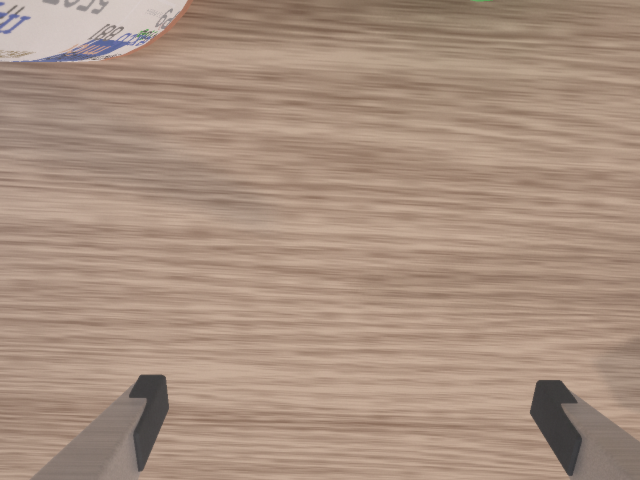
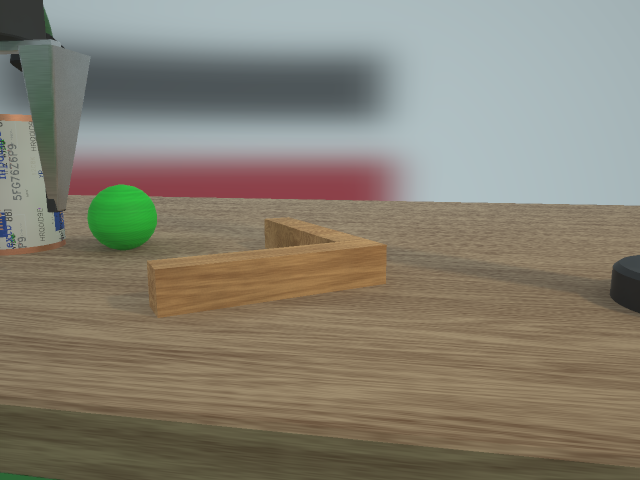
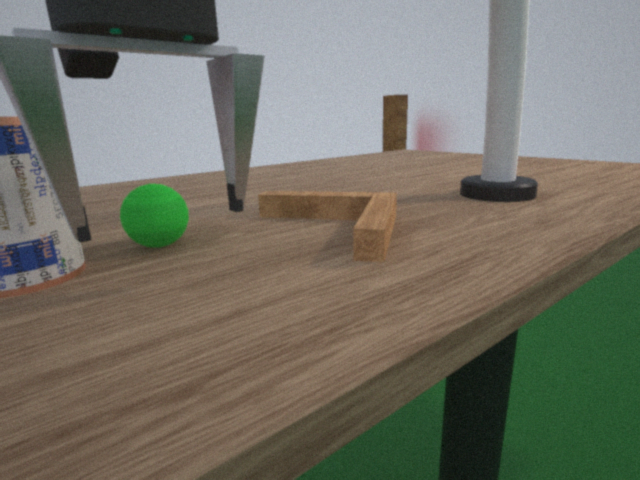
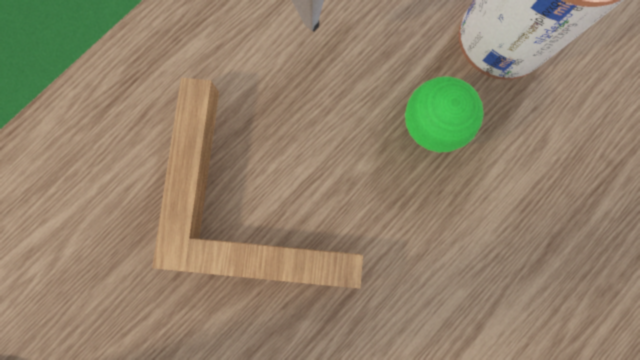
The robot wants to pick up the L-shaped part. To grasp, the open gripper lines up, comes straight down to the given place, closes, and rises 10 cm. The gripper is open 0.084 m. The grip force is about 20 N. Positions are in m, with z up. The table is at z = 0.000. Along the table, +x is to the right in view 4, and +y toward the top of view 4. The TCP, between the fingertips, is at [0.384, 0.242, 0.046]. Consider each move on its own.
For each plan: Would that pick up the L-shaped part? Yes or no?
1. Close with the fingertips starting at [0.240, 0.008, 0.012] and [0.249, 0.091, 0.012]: No
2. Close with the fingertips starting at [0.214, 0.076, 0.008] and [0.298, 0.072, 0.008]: Yes
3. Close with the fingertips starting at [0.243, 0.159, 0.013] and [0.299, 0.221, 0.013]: No
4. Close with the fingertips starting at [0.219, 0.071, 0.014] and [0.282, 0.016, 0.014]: No
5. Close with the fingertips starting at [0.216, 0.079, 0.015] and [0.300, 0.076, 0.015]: Yes
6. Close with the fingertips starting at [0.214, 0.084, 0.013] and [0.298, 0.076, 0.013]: Yes
